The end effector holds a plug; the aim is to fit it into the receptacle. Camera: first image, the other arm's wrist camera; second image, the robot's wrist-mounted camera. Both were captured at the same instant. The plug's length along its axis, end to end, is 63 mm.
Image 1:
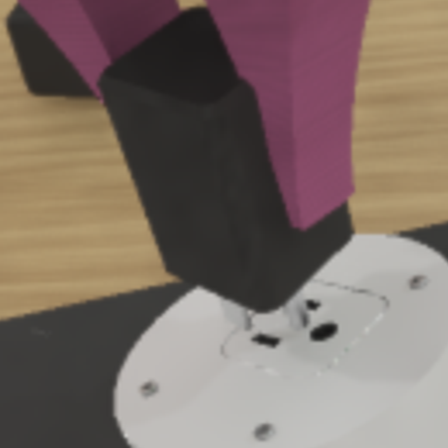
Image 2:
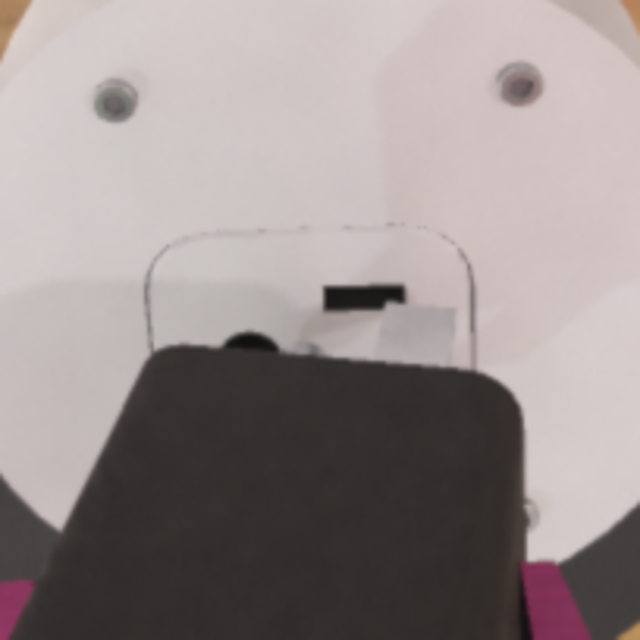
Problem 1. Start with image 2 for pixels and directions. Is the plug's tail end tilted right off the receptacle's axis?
no
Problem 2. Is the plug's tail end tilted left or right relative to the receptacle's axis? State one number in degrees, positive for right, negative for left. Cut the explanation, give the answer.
-12
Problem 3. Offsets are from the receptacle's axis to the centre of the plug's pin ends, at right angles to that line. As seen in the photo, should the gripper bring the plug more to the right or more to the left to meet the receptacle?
It should bring it more to the left.
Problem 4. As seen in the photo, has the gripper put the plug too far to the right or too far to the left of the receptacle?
It has put it too far to the right.
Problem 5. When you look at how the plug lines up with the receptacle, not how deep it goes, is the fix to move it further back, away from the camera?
Yes
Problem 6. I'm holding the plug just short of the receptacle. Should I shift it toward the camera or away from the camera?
I should shift it away from the camera.
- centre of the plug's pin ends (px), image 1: (278, 314)
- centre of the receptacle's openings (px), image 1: (303, 326)
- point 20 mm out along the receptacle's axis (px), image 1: (270, 246)
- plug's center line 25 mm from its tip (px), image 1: (251, 221)
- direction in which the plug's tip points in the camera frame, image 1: [0.19, 0.74, 0.65]
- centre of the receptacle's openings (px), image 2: (312, 356)
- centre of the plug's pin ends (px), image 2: (369, 364)
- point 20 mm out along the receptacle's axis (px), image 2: (314, 518)
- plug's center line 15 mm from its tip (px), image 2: (339, 479)
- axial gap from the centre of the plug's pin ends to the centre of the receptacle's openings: 3 mm
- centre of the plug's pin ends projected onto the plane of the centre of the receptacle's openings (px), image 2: (367, 345)
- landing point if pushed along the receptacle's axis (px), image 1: (282, 324)
